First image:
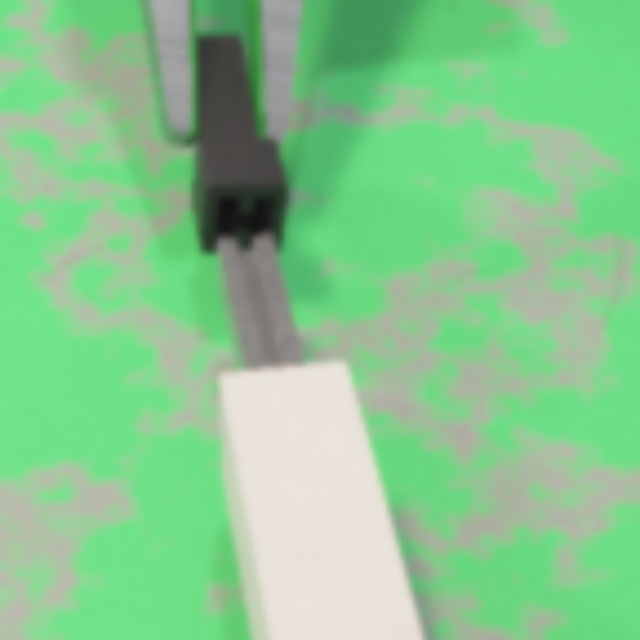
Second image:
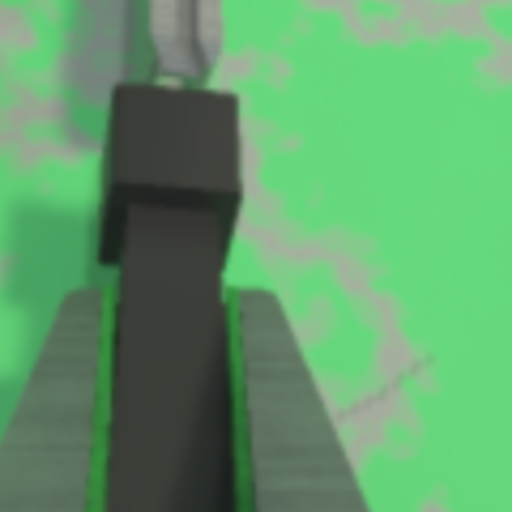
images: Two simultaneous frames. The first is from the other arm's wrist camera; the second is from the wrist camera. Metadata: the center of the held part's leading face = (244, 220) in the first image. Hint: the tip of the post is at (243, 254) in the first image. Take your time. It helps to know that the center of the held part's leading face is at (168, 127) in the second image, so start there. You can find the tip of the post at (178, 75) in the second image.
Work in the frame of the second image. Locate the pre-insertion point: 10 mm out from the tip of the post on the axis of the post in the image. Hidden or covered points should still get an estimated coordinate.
(178, 158)
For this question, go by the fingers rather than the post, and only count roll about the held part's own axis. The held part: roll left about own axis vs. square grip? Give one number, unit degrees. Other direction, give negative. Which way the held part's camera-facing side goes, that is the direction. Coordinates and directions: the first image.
+8
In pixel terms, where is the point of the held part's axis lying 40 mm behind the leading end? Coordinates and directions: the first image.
(209, 69)
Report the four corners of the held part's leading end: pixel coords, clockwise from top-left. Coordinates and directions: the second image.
(113, 79), (239, 90), (220, 173), (100, 163)
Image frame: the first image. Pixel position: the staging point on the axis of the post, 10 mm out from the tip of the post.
(233, 213)
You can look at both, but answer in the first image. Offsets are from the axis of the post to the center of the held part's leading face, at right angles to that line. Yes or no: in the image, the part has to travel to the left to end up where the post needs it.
Yes
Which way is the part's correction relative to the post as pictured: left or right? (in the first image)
Left
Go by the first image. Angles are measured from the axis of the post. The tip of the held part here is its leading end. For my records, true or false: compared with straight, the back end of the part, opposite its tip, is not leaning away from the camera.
True
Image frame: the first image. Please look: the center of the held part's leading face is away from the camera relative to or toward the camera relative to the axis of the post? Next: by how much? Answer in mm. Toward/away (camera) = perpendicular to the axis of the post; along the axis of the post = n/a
toward, 0.4 mm
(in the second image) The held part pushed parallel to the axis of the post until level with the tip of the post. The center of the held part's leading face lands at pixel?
(168, 70)
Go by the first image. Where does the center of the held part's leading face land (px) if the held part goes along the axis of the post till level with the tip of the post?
(251, 249)
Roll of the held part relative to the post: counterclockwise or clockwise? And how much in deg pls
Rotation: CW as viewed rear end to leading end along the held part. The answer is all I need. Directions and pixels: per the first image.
counterclockwise, 6 deg
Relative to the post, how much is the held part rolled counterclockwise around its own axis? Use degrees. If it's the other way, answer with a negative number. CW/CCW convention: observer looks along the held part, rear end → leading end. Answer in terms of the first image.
+6
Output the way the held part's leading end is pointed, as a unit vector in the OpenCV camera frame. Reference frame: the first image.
[0.02, 0.58, -0.82]
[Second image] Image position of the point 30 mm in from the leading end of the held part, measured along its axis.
(168, 417)
